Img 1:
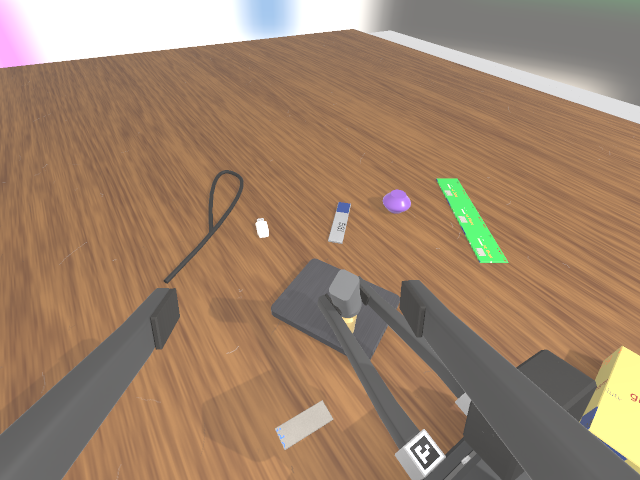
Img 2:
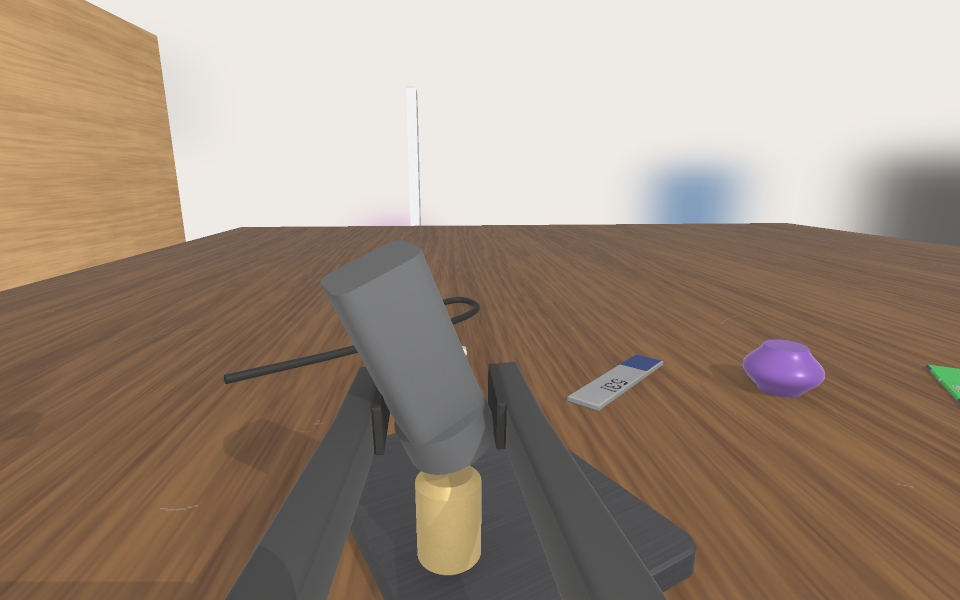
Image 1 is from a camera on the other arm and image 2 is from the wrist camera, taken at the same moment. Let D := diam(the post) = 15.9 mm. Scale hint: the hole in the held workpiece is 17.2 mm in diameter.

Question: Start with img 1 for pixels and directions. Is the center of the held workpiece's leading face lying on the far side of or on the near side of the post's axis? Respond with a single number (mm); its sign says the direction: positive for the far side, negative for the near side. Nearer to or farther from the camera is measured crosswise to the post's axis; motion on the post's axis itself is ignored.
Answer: 3
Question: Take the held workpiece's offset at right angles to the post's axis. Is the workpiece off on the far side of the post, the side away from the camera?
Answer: Yes
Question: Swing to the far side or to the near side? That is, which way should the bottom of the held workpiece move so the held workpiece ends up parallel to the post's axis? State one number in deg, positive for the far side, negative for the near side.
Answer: -23
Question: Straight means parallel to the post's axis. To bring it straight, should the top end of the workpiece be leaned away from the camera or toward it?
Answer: Lean it 23 degrees away from the camera.
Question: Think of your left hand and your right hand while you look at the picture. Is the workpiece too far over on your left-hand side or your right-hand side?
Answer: It's too far over on the left-hand side.
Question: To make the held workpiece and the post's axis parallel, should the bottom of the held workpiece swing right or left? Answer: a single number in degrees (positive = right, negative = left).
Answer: -5
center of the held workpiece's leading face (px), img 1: [347, 304]
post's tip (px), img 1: [347, 312]
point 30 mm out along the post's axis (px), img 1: [350, 288]
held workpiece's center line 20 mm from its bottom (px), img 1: [346, 296]
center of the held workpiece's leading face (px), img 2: [452, 438]
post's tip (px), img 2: [448, 472]
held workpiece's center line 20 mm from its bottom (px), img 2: [422, 374]
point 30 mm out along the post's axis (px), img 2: [446, 354]
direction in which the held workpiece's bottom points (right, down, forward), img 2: [0.31, 0.83, 0.46]
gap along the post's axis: 8 mm
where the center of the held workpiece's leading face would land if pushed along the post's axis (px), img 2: [453, 466]
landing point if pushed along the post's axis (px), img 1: [346, 310]
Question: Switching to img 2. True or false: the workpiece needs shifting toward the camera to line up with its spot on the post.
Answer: True
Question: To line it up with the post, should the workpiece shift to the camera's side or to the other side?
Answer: the camera's side
